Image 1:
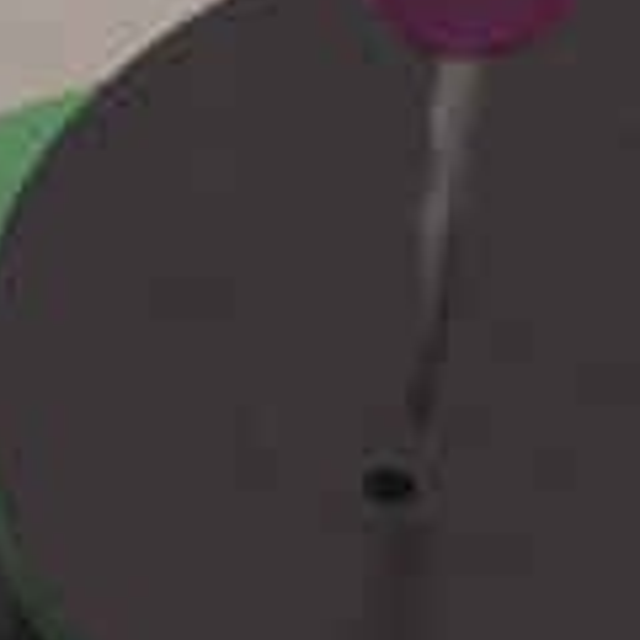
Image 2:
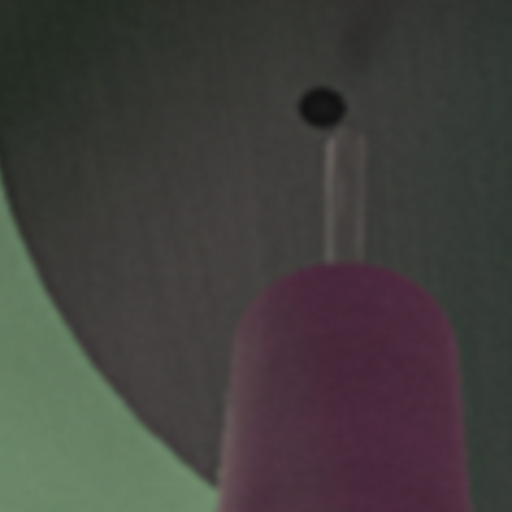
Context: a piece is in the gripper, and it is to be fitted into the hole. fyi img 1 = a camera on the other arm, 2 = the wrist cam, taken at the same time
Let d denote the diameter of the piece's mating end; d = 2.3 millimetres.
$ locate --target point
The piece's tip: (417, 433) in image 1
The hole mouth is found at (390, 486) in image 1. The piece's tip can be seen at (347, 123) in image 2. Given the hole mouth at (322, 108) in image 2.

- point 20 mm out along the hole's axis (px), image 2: (297, 287)
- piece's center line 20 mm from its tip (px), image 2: (345, 281)
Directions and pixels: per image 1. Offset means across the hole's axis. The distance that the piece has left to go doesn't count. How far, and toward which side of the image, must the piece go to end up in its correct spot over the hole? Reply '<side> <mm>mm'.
left 1.3mm
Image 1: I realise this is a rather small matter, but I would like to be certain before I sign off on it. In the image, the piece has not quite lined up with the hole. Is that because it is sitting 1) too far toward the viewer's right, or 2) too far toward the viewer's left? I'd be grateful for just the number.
1
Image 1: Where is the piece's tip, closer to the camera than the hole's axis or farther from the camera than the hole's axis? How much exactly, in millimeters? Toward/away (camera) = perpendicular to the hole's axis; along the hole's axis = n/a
1.4 mm farther
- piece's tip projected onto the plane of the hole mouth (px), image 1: (413, 472)
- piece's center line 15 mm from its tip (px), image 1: (443, 206)
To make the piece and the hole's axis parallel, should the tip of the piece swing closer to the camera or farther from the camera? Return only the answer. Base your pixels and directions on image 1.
farther
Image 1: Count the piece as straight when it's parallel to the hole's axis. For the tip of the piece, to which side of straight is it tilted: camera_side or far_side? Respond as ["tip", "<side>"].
["tip", "camera_side"]
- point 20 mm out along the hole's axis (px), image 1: (418, 207)
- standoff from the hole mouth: 3.0 mm
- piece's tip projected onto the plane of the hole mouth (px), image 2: (350, 99)
